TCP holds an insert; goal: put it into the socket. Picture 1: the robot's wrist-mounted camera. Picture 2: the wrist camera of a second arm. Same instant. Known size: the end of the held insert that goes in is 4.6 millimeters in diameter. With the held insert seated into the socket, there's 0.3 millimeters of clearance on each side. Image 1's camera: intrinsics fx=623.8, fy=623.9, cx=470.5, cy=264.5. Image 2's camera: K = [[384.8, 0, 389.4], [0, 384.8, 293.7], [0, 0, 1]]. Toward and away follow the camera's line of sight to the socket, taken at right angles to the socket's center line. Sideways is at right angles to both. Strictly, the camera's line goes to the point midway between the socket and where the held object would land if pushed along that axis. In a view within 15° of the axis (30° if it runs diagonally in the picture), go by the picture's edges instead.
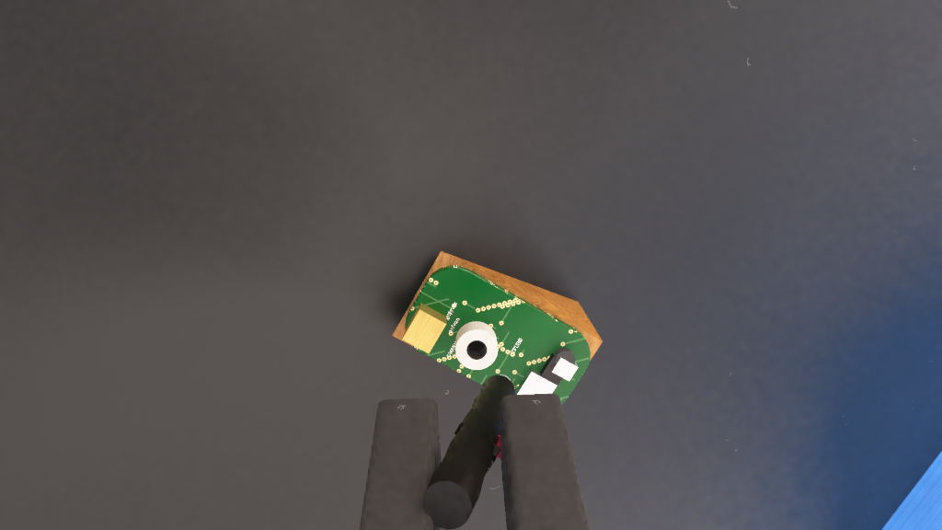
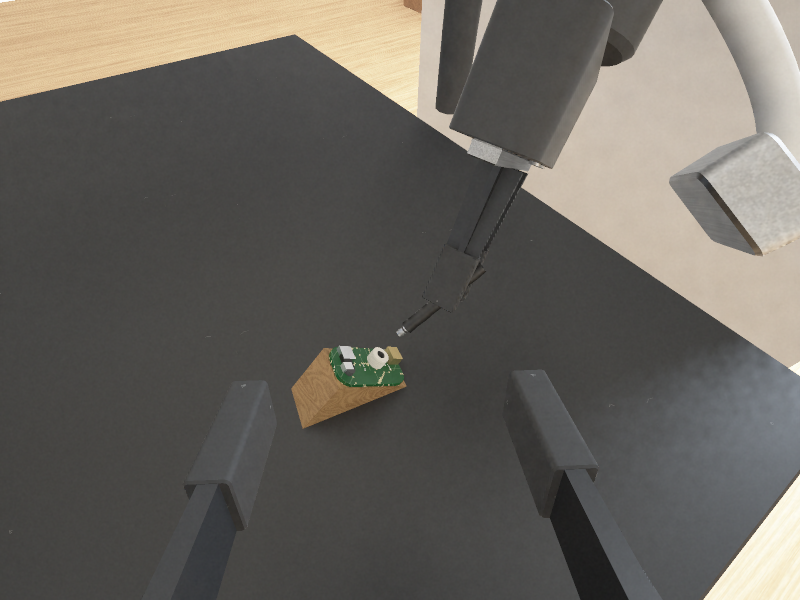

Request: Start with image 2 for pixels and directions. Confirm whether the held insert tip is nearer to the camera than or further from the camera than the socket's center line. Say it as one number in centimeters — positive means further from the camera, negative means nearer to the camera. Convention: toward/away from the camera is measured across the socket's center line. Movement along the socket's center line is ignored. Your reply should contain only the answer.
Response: -0.5

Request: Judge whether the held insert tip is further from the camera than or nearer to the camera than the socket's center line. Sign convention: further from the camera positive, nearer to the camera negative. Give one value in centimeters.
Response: -0.5

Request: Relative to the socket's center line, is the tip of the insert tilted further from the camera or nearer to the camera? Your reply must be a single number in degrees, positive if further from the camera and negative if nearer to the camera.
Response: -10.4

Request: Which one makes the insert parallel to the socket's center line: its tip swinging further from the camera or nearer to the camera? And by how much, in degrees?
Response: 10.4° further

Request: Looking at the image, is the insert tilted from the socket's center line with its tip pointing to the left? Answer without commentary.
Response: yes

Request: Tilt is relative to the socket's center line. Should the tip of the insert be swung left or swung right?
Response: It should be swung right.
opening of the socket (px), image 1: (476, 350)
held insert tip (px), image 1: (501, 383)
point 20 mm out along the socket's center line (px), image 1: (479, 379)
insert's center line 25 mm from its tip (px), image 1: (486, 418)
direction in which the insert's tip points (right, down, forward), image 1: [0.17, -0.09, 0.98]
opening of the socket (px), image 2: (381, 354)
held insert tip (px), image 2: (398, 334)
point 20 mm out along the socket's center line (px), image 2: (398, 334)
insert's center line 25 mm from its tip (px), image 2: (430, 308)
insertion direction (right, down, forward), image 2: [-0.56, 0.69, 0.47]
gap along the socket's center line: 2.3 cm
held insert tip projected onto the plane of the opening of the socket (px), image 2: (377, 358)
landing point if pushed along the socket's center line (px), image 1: (496, 348)

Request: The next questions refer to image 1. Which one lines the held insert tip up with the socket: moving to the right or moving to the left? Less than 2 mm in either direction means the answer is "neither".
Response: left

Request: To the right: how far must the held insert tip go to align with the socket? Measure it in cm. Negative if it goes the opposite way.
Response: -0.5
